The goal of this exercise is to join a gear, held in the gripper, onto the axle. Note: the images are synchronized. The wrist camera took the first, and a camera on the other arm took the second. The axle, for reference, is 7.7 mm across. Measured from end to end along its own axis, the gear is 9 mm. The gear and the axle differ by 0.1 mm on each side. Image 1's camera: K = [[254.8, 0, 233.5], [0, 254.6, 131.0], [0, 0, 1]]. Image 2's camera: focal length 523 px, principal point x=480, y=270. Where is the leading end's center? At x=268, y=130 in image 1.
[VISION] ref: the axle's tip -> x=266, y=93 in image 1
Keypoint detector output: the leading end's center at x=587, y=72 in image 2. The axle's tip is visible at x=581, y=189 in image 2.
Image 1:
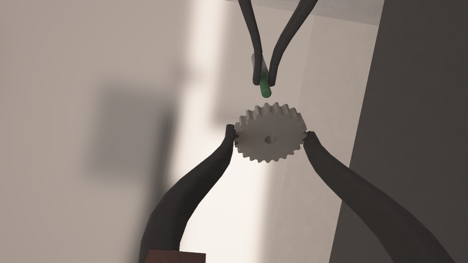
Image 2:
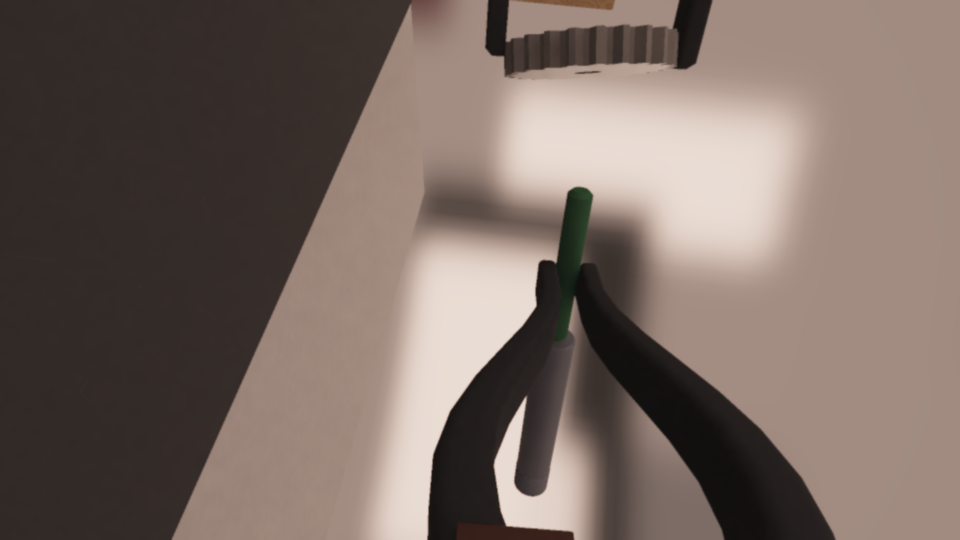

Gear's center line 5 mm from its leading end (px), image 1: x=269, y=135
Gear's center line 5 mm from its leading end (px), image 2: x=588, y=53
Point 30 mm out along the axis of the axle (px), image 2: x=599, y=83
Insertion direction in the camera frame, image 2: [-0.06, 0.85, 0.53]
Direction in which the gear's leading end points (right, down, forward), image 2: [0.04, 0.96, 0.27]
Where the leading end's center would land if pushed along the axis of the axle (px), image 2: x=572, y=169
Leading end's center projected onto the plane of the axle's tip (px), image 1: x=265, y=113
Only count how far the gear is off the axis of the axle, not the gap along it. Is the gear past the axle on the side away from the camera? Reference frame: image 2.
Yes
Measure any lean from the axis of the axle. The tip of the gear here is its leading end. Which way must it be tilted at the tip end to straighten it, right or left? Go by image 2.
left
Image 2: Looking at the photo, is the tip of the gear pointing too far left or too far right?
It's pointing too far right.
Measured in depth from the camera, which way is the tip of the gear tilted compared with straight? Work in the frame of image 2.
Toward the camera
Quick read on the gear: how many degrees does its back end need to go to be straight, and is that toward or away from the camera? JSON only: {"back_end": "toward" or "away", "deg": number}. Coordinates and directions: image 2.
{"back_end": "toward", "deg": 15}
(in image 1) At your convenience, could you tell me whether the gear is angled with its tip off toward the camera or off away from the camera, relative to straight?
Toward
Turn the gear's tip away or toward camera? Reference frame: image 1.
away
